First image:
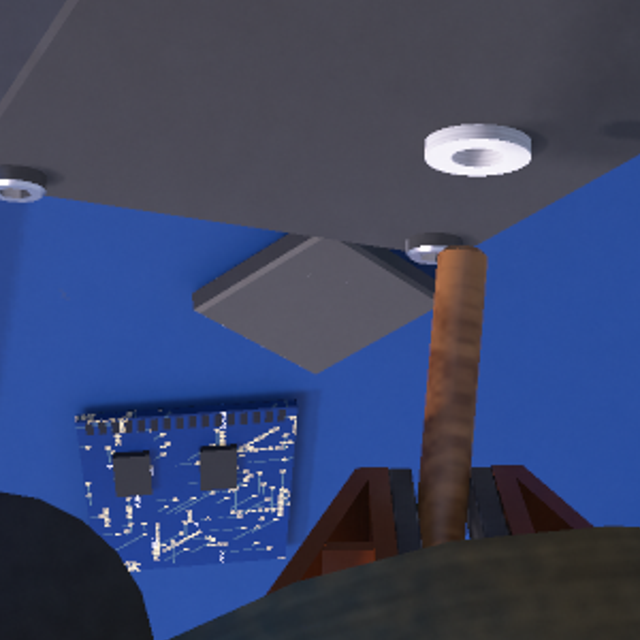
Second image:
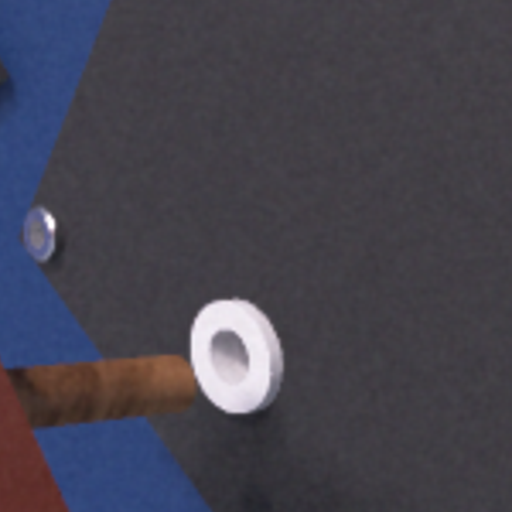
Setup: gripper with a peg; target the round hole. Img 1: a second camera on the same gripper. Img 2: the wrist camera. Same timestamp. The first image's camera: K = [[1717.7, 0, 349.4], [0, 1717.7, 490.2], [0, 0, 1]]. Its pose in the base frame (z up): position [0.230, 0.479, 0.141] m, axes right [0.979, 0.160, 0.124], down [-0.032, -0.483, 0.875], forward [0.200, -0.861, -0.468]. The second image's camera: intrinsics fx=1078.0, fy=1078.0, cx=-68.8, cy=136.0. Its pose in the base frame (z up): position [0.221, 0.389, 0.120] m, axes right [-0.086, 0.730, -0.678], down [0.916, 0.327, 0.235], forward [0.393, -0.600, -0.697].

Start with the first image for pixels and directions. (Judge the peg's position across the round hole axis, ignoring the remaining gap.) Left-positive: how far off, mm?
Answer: 1.3 mm
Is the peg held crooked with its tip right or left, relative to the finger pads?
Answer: Right
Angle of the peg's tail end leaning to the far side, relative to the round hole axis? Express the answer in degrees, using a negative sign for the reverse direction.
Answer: 0
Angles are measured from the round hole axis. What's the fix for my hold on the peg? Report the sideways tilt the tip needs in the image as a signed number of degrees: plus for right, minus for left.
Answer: -4°
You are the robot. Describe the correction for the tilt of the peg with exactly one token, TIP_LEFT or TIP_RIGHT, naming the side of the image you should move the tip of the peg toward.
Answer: TIP_LEFT
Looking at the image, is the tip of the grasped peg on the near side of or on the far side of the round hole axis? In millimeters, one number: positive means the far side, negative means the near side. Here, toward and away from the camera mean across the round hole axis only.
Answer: -6.0
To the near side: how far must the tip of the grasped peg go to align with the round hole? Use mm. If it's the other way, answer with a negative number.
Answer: -6.0
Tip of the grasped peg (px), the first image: [463, 250]
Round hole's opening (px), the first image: [477, 157]
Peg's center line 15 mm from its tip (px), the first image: [449, 412]
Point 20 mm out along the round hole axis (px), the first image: [475, 363]
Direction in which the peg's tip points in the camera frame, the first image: [0.09, -0.98, 0.16]
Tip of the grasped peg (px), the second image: [181, 382]
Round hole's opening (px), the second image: [228, 356]
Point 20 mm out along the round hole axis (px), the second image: [46, 388]
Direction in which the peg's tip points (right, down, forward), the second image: [0.87, 0.04, 0.49]
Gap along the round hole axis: 11.0 mm
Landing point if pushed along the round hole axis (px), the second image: [280, 365]
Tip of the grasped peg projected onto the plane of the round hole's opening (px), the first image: [464, 135]
